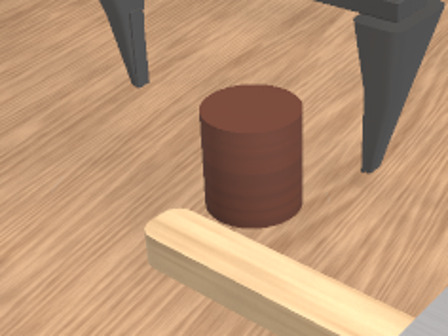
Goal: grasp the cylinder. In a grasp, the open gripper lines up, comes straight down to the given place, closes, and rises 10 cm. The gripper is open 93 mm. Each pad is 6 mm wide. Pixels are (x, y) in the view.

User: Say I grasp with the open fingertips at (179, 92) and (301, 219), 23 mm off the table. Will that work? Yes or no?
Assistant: Yes
